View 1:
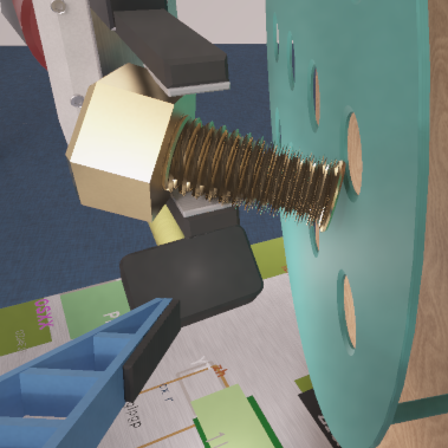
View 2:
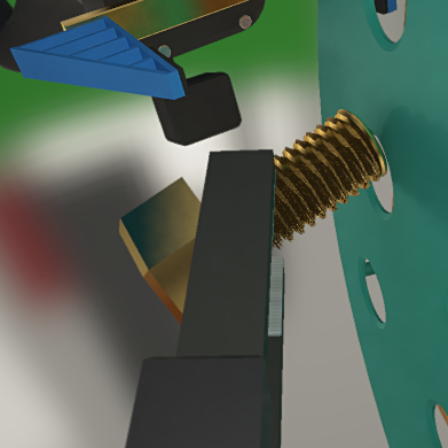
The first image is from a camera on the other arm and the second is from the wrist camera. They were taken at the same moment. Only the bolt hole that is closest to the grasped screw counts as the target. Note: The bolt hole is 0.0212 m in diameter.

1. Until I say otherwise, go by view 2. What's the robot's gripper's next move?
Tilt the grasped screw's tail end 21.1° toward the top of the picture, pivoting on its tip. Shift the grasped screw 8.7 mm toward the bottom of the picture and 8.0 mm further from the camera. Then guide it straight in.
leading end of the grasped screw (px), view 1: [335, 196]
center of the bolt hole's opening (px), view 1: [349, 154]
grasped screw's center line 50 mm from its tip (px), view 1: [137, 141]
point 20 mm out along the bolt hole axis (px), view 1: [268, 158]
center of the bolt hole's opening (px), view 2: [375, 174]
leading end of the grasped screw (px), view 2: [364, 141]
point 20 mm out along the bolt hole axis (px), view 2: [301, 192]
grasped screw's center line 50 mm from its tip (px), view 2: [194, 260]
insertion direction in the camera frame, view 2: [0.96, -0.24, 0.14]
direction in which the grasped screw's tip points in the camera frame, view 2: [0.81, -0.57, 0.11]
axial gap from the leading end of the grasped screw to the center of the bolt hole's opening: 3.4 mm
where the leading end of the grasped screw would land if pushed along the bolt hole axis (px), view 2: [377, 138]
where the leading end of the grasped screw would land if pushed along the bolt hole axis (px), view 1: [348, 195]
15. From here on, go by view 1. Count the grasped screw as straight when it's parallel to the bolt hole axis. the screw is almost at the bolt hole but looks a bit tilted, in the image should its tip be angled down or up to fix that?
its tip should be angled up.
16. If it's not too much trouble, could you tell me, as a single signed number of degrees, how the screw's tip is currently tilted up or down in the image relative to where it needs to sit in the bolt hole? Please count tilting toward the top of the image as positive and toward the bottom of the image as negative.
-20.0°
